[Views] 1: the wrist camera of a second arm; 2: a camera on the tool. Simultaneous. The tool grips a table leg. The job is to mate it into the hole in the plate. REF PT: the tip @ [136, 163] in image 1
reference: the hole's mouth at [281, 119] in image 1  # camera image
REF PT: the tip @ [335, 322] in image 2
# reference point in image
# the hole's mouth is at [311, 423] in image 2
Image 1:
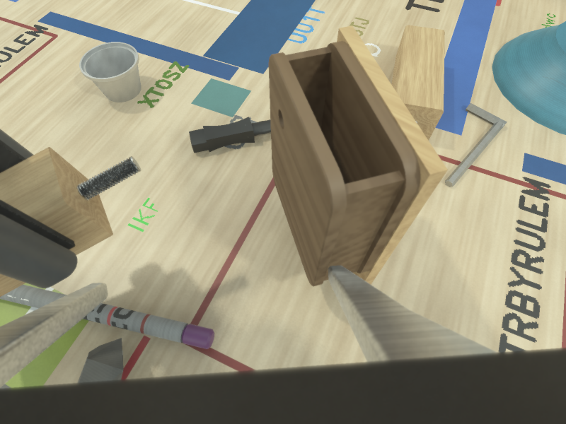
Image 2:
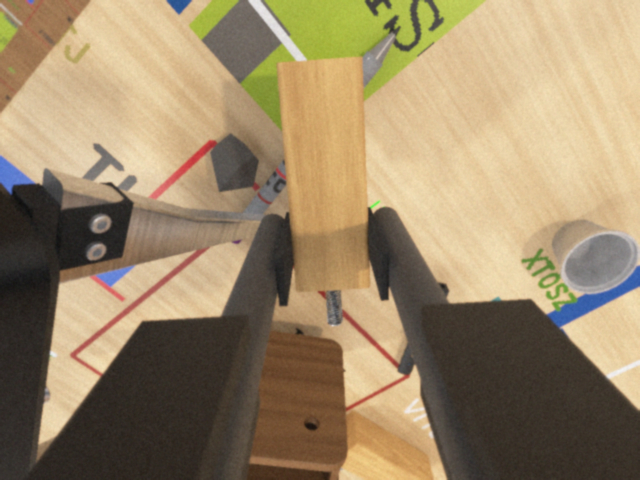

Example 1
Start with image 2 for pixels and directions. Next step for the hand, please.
Tilt the table leg's back end 15° to the right and 7° nearer to the camera, pivoting on its tip. Shift the table leg 6.7 mm nearer to the camera. Then push it straight in.
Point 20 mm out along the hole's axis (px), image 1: [222, 132]
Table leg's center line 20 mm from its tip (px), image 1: [82, 193]
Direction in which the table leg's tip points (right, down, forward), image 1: [0.86, -0.50, 0.10]
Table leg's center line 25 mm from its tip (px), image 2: [331, 261]
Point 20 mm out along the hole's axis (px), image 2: [319, 391]
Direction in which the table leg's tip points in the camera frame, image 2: [0.07, 0.93, 0.35]
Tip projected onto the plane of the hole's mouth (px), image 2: [314, 410]
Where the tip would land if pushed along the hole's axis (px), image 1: [280, 131]
